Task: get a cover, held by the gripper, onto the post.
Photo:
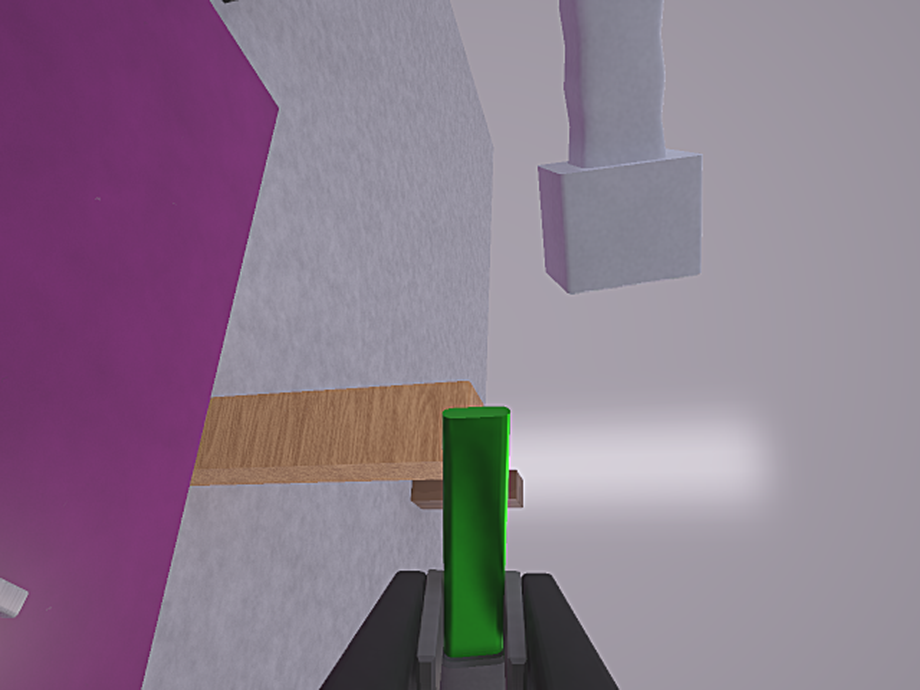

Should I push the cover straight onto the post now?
Not yet. Swing the cover's rear end 7° to the right, pivoting on its leading end. Shift the cover 18.5 mm to the left and 22.5 mm toward the viewer. Then guide it straight on.
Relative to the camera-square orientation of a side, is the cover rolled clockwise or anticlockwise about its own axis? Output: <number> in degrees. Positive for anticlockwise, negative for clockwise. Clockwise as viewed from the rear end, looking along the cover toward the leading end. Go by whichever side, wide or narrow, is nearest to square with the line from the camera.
19
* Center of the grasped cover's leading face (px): (619, 273)
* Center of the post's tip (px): (476, 411)
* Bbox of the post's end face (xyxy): [442, 405, 510, 418]
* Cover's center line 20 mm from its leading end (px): (614, 134)
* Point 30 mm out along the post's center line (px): (479, 172)
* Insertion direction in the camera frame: [0.00, 0.94, 0.34]
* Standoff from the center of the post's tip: 13.5 mm
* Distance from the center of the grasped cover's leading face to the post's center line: 29.1 mm
